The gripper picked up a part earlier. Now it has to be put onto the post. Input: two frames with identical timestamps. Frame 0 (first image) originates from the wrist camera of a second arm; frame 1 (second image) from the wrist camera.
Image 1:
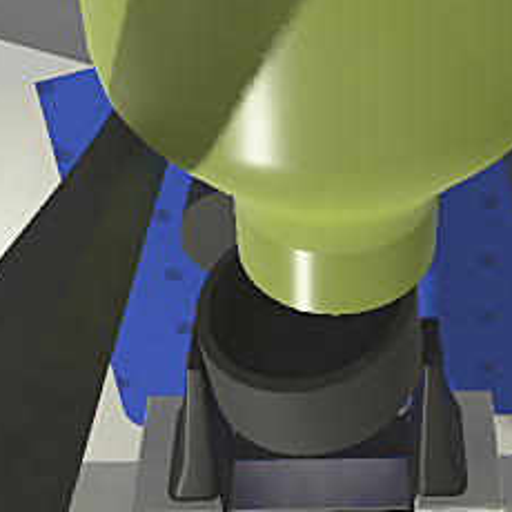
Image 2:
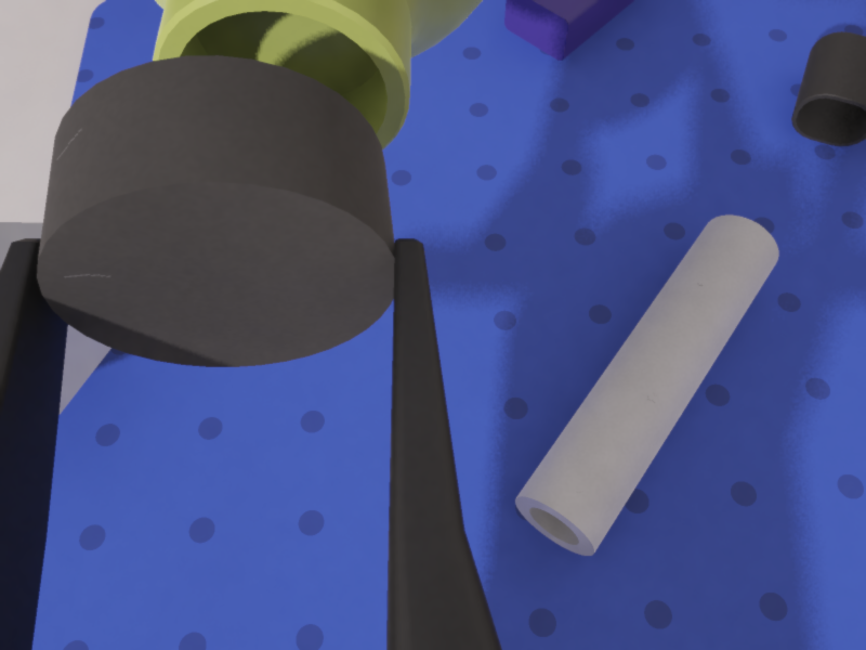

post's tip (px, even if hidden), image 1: [337, 238]
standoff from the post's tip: 13 mm
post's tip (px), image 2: [283, 97]
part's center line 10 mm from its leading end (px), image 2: [227, 246]
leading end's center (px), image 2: [227, 176]
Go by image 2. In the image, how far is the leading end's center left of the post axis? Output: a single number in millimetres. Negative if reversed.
5
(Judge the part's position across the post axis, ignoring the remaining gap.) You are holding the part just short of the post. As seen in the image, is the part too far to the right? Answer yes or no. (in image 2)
No
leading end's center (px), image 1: [305, 294]
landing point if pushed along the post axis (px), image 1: [303, 238]
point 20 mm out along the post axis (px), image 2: [267, 226]
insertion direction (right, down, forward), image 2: [0.00, -0.88, 0.48]
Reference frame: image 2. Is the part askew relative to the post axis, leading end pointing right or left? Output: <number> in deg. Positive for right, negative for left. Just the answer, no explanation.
-7
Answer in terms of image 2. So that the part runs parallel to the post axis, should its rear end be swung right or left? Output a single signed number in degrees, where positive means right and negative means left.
-7
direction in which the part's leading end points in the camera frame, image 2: [-0.12, -0.87, 0.47]
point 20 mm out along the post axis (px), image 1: [337, 323]
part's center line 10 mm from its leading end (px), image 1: [313, 333]
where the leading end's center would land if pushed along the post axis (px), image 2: [240, 97]
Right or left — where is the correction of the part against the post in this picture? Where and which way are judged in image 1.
Right
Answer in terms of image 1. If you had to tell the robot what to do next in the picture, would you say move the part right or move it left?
I'd say move it right.
